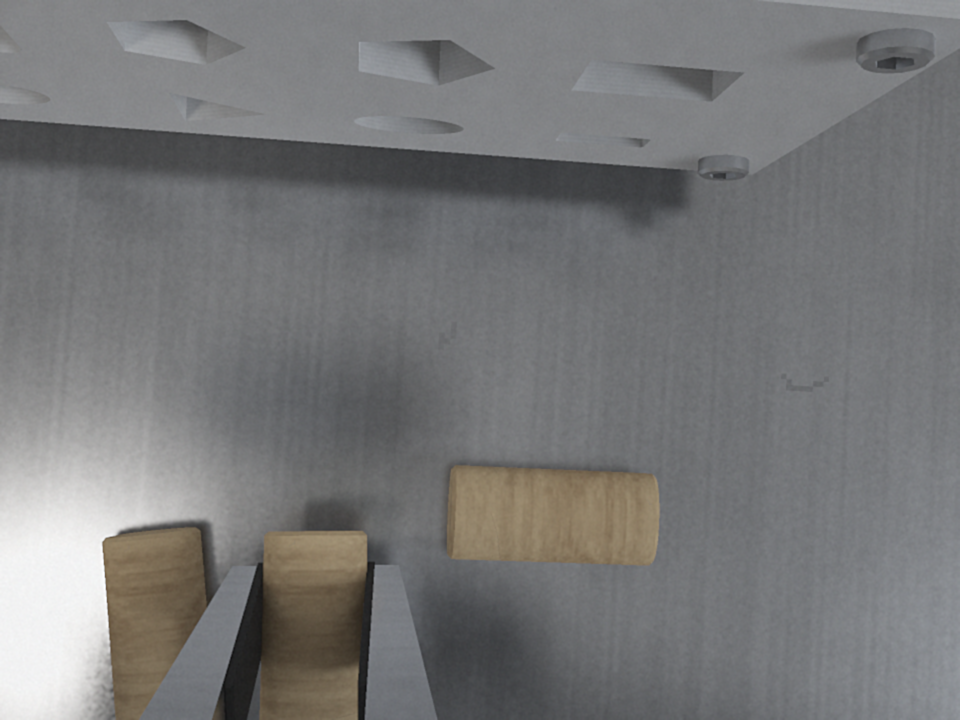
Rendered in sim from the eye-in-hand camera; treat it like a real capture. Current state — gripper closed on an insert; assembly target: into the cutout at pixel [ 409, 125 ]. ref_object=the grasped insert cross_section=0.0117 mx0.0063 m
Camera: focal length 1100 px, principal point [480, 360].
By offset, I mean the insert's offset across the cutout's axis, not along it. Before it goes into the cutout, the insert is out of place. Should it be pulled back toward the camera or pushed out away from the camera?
Pulled back
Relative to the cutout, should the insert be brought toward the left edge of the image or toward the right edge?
It should be brought toward the right edge.
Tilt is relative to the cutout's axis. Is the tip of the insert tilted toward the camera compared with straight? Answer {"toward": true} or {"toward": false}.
{"toward": false}
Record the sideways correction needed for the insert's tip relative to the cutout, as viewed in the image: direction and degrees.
Right, 2.3°
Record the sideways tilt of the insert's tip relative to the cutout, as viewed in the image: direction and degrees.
Left, 2.3°
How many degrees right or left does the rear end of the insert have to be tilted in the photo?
2.3° left.
